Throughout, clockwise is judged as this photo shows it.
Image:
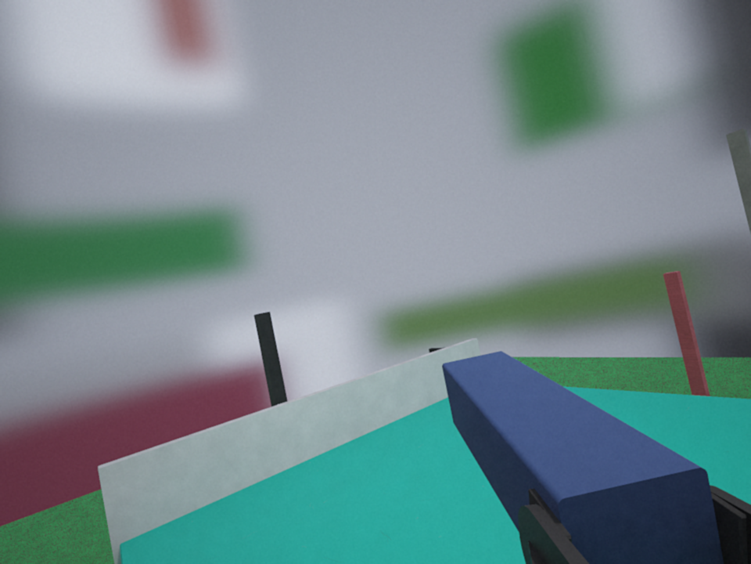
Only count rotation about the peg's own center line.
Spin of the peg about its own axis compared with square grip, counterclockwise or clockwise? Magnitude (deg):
6.4° counterclockwise
